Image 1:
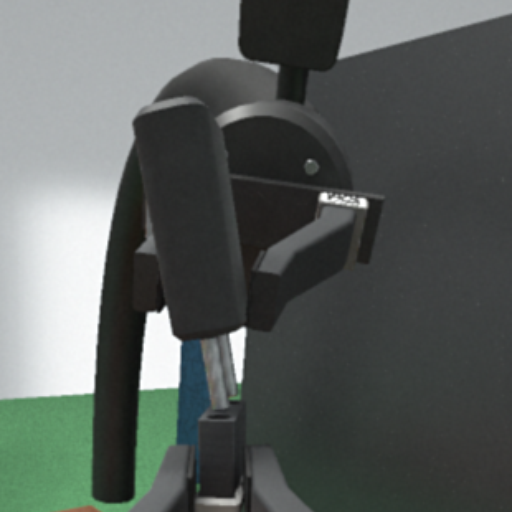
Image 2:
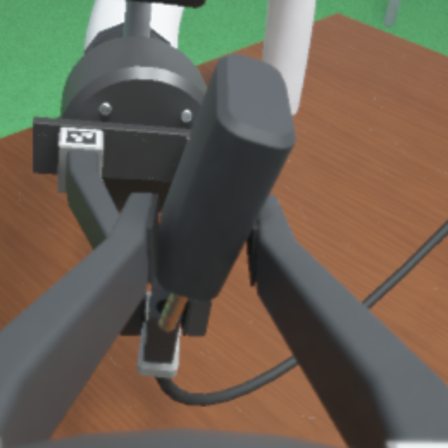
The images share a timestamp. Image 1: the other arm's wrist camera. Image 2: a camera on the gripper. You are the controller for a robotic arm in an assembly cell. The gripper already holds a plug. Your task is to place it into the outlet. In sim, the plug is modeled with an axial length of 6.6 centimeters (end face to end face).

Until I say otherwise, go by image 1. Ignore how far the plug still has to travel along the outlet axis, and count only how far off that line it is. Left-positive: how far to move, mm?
0.6 mm
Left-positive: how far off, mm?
-0.6 mm
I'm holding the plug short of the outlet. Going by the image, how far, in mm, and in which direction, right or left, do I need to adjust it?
0.6 mm, left
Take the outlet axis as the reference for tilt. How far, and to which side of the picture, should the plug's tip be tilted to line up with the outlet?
10° to the left
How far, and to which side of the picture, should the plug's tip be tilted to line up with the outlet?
10° to the left
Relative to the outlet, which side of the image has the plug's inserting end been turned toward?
Right
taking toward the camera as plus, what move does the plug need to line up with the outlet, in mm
+7.0 mm
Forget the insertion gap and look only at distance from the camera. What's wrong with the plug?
Too far from the camera.
